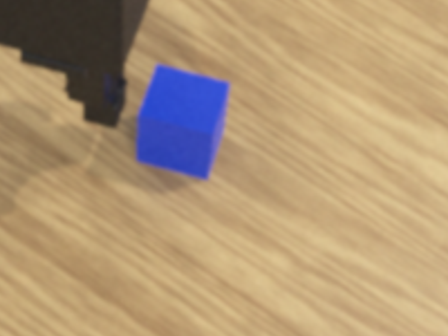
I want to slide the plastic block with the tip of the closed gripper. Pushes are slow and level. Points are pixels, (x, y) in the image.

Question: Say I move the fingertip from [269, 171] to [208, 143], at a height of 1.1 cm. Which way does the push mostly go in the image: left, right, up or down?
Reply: left

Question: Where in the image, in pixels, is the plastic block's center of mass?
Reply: [182, 122]

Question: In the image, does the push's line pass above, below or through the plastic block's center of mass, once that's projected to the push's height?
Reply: Through it

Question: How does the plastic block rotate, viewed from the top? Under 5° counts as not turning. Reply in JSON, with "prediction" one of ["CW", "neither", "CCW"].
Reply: {"prediction": "neither"}
